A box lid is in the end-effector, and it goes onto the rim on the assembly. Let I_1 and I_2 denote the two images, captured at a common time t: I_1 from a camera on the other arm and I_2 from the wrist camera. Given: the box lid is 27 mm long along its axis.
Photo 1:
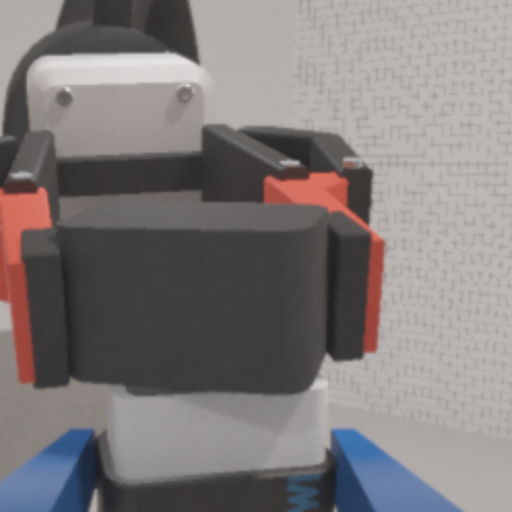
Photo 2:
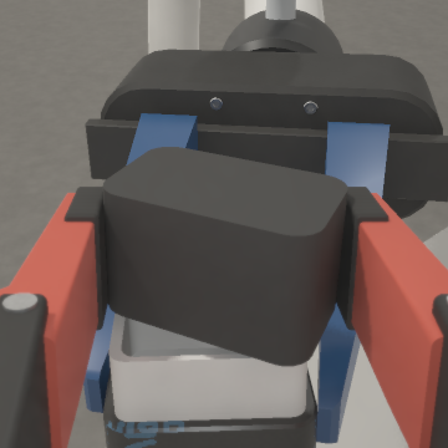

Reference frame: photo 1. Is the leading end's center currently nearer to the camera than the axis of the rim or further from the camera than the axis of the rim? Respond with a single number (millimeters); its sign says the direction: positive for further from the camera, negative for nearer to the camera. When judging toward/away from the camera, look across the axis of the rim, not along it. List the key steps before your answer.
Photo 1: leading end at [200, 363], rim at [214, 373]
Photo 2: leading end at [221, 303], rim at [207, 323]
Let g be the gap along the axis, d the offset away from photo 1's camera, and s the offset to the right in photo 1
s ≈ -2.6 mm
In photo 1 it looks 1.7 mm out along the axis: 0.94 g + 0.33 d = 1.7
In photo 2 it looks 4.0 mm out along the axis: 0.8 g - 0.59 d + 0.11 s = 4.0
Solving: g = 3.0 mm, d = -3.3 mm
=> -3.3
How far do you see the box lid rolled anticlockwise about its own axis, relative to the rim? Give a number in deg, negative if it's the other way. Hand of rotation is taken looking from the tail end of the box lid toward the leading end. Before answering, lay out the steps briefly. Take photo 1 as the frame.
Across its leading end, its midline runs from [88, 357] to [320, 370]
Matched to the rim, that would run from [79, 375] to [315, 352]
So it's rolled about 26° clockwise
=> -26
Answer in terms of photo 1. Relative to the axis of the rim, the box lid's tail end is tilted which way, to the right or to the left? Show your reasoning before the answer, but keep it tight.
Leading end at [200, 363]
20 mm back along its center line: [196, 256]
If it were straight, that would be at [201, 256]
The difference has a component of 4.8 px to the left
At about 5.66 px/mm, that's 4.8 / 5.66 = 0.8 mm
Its tail end leans asin(0.8 / 20) = 2° that way, so its leading end points to the right
=> Left
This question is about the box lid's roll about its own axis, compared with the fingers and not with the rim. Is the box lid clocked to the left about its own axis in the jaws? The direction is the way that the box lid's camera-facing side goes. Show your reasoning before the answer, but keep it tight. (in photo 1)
Across its leading end, its midline runs from [88, 357] to [320, 370]
Square in the fingers, that would run from [79, 375] to [315, 352]
So it's rolled about 26° to the left
=> Yes
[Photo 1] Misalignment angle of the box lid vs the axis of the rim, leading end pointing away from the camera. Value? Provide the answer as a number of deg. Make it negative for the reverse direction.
0
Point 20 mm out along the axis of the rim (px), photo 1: [215, 269]
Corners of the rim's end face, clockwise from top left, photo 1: [104, 359], [297, 350], [333, 387], [115, 401]
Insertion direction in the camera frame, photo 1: [-0.01, 0.95, 0.30]
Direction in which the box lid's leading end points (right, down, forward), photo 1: [0.03, 0.95, 0.31]
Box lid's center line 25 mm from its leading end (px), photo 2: [224, 196]
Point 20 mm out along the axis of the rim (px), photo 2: [204, 239]
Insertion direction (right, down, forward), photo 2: [0.04, 0.93, 0.38]
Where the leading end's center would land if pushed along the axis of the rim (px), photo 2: [221, 314]
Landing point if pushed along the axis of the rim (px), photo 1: [200, 379]
